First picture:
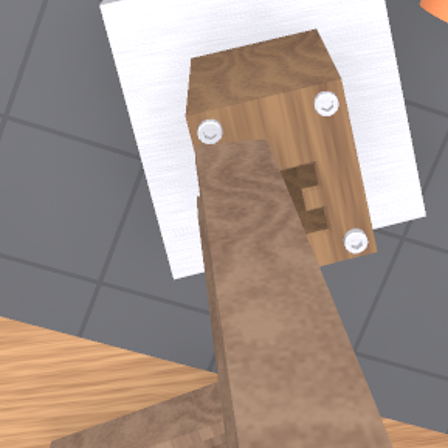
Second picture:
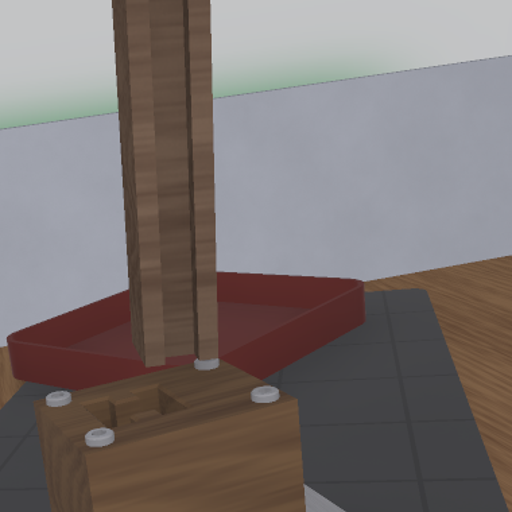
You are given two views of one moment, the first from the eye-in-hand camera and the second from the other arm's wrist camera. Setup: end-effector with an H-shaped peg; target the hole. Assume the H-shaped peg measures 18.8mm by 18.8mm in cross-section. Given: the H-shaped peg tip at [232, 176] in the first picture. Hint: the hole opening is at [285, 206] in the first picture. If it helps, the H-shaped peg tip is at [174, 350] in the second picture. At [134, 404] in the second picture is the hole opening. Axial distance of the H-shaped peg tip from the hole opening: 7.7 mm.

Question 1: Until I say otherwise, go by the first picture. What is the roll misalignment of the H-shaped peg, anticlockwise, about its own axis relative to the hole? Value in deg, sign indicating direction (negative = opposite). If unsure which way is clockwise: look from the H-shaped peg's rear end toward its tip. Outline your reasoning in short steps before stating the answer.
Across its tip, its midline runs from [196, 180] to [267, 173]
Matched to the hole, that would run from [197, 187] to [267, 166]
So it's rolled about 11° clockwise
Final answer: -11
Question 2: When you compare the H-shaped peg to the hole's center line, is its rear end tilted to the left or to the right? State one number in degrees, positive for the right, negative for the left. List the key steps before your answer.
Tip at [232, 176]
50 mm back along its center line: [262, 297]
If it were straight, that would be at [239, 312]
The difference has a component of 25.1 px to the right
At about 5.34 px/mm, that's 25.1 / 5.34 = 4.7 mm
Its rear end leans asin(4.7 / 50) = 5° that way, so its tip points to the left
Final answer: 5
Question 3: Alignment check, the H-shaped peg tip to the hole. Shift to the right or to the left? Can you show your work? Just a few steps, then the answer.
Tip at [232, 176], hole at [285, 206]
Gap along the axis ≈ 7.7 mm
Pushed straight in, it lands at [231, 162]
Its miss has a component of 48.3 px to the left
Scale that way ≈ 3.65 px/mm
Offset = 48.3 / 3.65 = 13.2 mm
Final answer: right
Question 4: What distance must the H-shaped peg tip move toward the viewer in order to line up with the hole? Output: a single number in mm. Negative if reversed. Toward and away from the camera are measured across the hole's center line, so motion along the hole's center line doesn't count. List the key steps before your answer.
The first picture: tip at [232, 176], hole at [285, 206]
The second picture: tip at [174, 350], hole at [134, 404]
Let g be the gap along the axis, d the offset away from the first picture's camera, and s the offset to the right in the first picture
s ≈ -13.2 mm
In the first picture it looks -9.7 mm out along the axis: 0.53 g + 0.85 d + 0.05 s = -9.7
In the second picture it looks 12.8 mm out along the axis: 0.94 g - 0.08 d - 0.33 s = 12.8
Solving: g = 7.7 mm, d = -15.4 mm
Final answer: -15.4
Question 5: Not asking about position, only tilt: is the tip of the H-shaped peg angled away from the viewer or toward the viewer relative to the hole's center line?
away
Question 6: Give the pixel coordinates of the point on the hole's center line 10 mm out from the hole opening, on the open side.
[289, 227]
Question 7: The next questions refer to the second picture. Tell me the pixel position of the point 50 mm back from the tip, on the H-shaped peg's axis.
[165, 156]
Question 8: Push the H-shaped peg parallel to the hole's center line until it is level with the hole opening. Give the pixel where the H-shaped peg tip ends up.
[177, 378]
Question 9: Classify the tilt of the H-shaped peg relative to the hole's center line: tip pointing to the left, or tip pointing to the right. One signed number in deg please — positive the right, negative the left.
-4
